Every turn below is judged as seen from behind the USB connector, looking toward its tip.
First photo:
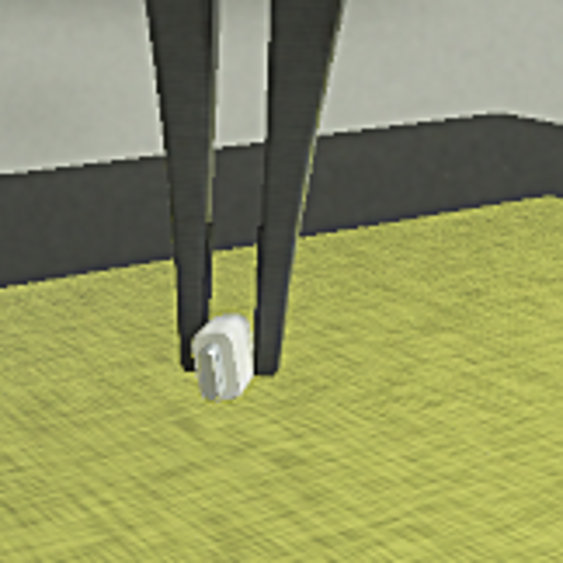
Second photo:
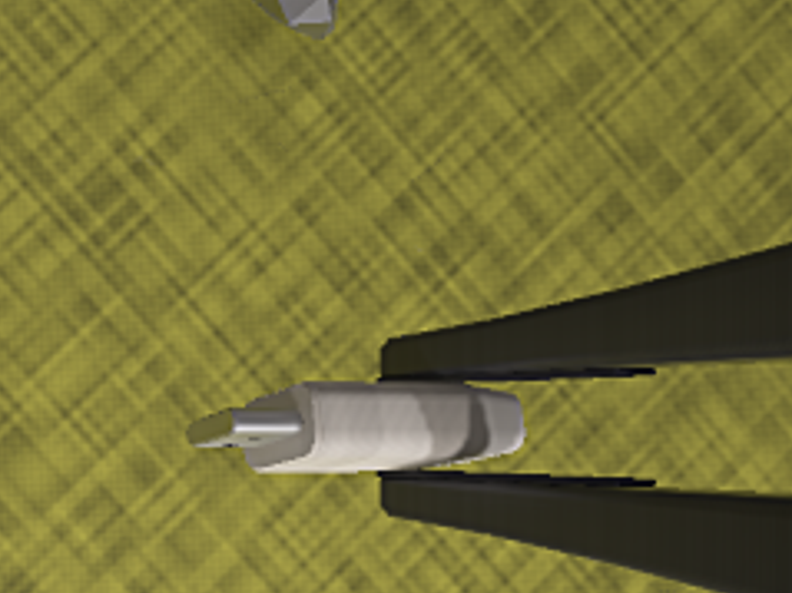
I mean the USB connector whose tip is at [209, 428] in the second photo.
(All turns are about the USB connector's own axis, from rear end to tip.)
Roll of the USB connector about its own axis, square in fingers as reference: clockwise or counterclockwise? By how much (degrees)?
11 degrees clockwise
